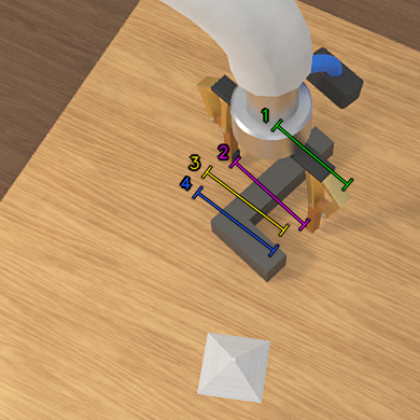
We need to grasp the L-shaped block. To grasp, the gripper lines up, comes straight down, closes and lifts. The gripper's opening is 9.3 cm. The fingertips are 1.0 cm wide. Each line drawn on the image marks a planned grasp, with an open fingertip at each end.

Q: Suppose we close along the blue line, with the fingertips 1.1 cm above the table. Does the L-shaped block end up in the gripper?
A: No.
